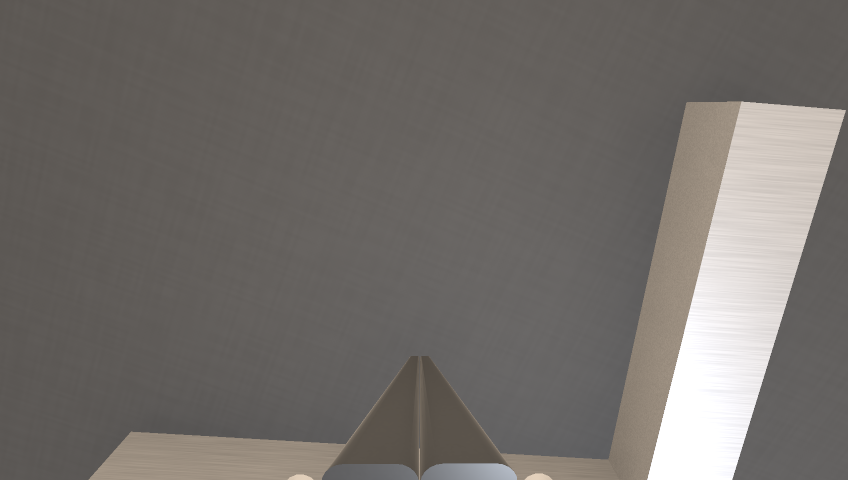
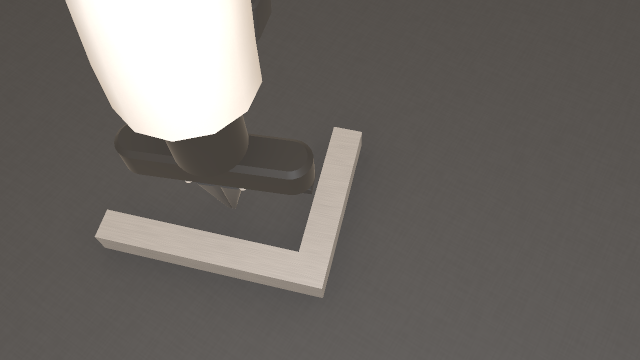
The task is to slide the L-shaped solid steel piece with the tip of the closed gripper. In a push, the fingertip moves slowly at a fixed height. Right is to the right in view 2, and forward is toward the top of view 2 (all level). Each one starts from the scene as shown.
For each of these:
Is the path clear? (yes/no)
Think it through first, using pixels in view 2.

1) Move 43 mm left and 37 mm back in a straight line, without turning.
Path of the gripper's tip: (233, 204) to (164, 255)
Height above the table: 5 mm to 5 mm
After 28 mm, a finger hits the L-shaped solid steel piece at (185, 227).
Answer: no

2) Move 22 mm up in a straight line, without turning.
Path of the gripper's tip: (233, 204) to (227, 190)
Height above the table: 5 mm to 27 mm
Nothing is in the way.
Answer: yes
